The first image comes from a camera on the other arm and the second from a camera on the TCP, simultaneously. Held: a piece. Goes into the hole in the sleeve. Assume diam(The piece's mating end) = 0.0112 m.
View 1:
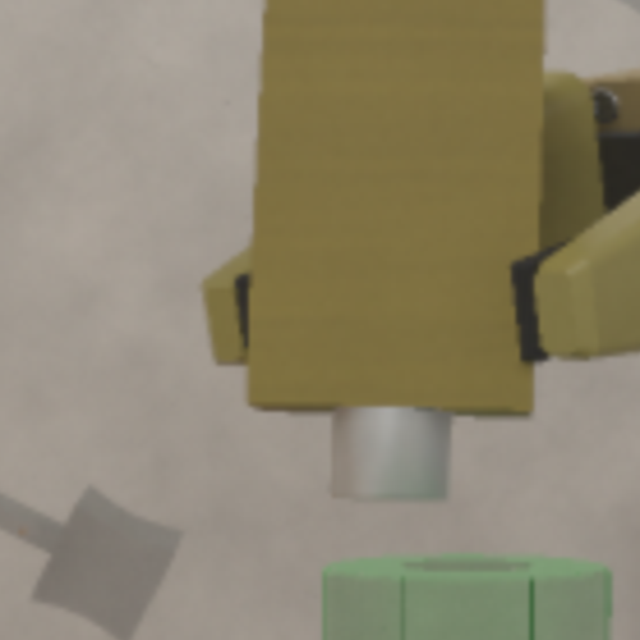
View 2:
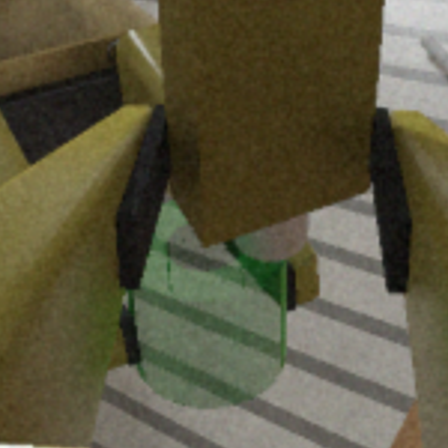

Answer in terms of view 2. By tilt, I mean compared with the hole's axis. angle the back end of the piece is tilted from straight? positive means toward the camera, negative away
+4.0°
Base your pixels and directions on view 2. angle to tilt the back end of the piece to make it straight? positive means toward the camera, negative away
-4.0°
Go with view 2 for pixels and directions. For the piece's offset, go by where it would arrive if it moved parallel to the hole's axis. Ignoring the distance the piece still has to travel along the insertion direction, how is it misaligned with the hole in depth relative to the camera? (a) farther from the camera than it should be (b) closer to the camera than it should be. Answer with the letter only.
b
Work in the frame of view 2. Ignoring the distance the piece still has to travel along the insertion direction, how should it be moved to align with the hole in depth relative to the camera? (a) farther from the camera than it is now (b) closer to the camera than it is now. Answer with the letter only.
a
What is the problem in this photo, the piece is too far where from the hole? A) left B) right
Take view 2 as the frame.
B
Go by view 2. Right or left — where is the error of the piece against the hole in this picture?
Right
